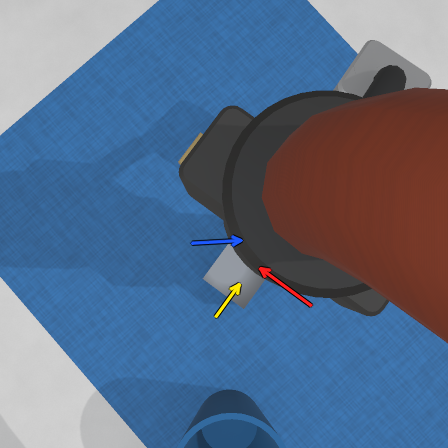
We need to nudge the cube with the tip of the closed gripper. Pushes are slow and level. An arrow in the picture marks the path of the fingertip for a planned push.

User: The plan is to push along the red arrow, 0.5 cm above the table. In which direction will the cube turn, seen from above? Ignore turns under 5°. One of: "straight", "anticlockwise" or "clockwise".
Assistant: anticlockwise
